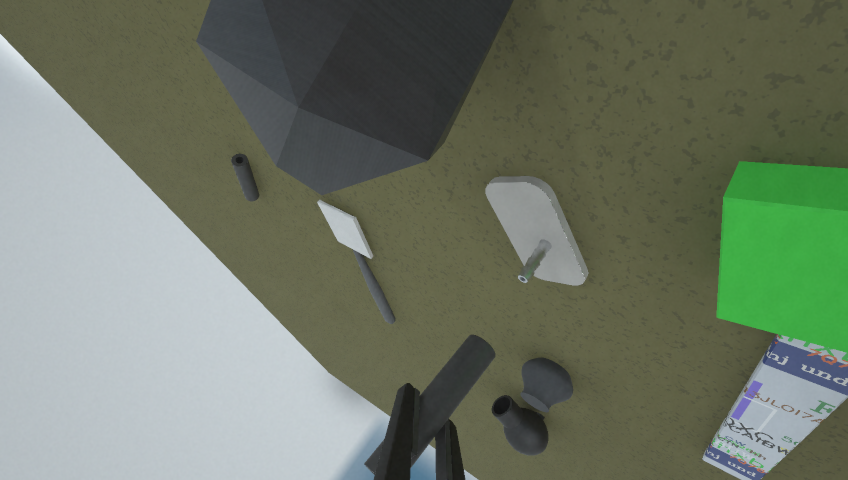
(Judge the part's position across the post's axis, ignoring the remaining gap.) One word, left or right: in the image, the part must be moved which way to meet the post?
left
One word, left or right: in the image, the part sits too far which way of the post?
right
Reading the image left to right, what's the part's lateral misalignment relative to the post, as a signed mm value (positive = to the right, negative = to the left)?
+1.1 mm
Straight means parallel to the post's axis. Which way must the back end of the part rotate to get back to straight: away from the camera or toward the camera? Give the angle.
Away from the camera, 3°
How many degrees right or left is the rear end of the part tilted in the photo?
5° left.
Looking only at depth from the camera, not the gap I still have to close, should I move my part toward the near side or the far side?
Toward the far side.
